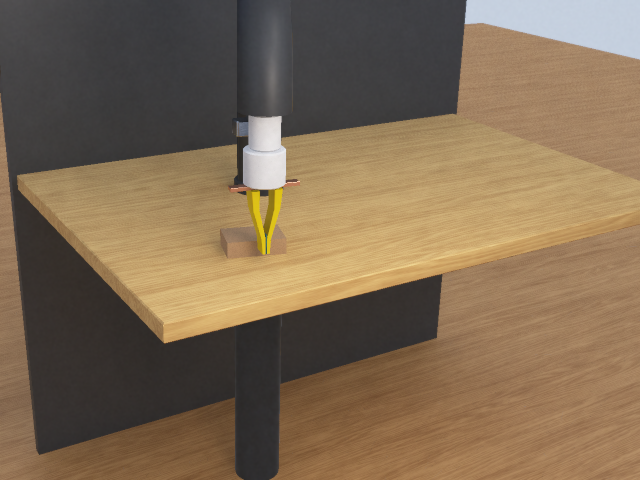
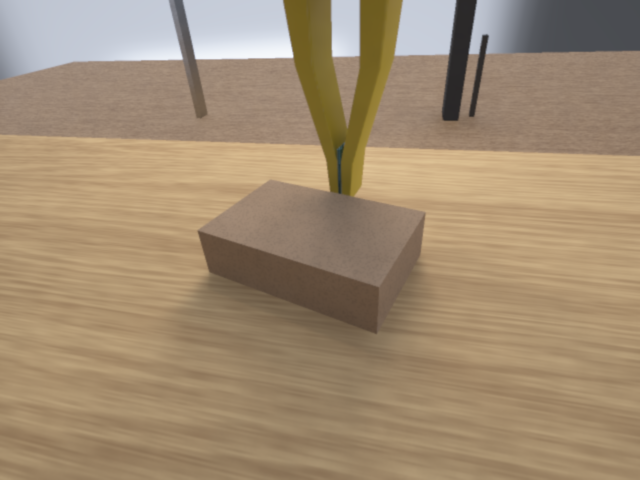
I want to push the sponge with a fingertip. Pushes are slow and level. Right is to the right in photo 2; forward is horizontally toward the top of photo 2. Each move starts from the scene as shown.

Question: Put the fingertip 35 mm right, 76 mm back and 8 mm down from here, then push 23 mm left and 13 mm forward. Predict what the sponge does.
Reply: It slides along with almost no turn.

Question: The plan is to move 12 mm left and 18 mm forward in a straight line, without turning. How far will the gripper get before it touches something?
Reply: All the way

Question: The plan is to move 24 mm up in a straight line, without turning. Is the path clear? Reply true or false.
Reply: true

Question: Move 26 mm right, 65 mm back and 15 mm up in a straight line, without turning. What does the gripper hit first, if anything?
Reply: The sponge
